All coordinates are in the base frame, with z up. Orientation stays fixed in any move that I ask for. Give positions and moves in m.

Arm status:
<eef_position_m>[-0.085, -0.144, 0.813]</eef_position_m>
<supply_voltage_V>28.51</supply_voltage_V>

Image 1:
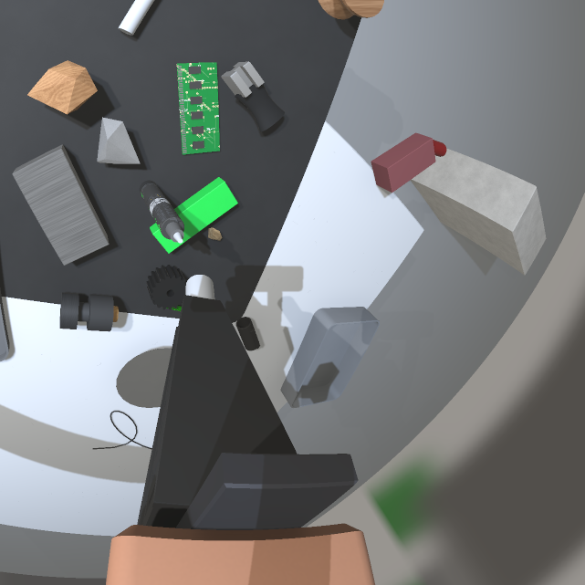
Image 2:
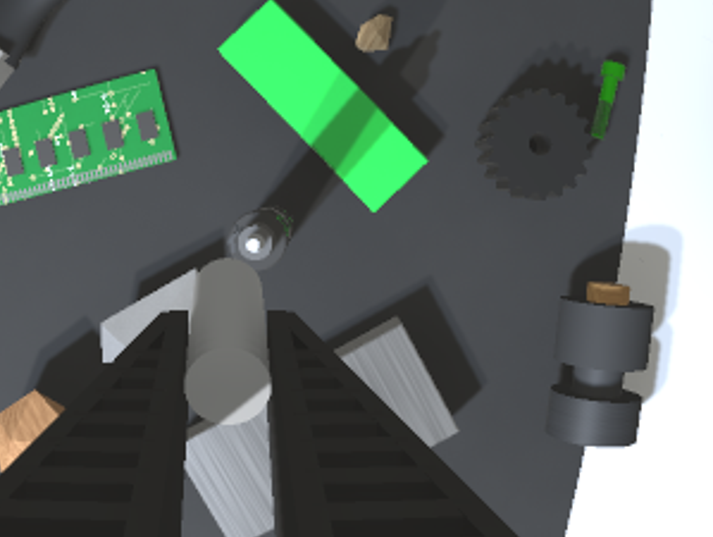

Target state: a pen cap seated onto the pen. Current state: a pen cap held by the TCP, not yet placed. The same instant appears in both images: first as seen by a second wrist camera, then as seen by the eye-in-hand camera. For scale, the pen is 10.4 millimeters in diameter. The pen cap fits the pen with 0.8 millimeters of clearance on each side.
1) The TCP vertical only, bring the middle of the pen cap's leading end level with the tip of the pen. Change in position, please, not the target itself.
[0.000, 0.000, -0.059]
